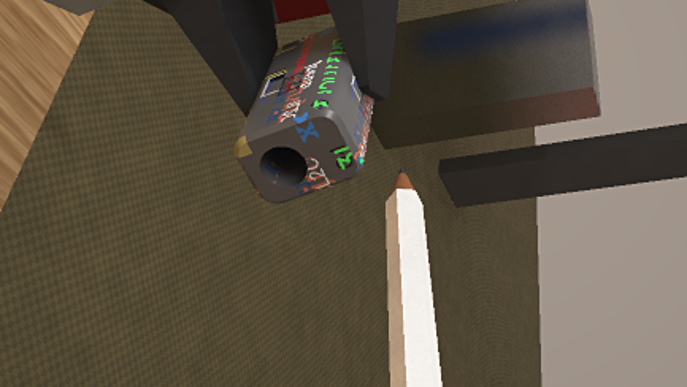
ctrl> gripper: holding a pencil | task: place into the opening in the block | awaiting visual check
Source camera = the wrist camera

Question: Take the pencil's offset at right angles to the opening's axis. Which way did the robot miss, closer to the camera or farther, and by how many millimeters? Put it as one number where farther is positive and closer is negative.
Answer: -6.1 mm
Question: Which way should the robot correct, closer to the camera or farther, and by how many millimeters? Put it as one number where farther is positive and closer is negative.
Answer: +6.1 mm
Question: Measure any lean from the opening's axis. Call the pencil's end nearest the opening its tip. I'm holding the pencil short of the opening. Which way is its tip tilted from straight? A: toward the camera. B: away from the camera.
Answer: B
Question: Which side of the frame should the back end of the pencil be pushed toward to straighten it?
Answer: Left
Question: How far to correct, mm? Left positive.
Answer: 24.5 mm
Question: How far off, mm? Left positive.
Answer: -24.5 mm
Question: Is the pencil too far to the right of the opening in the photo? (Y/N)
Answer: Y
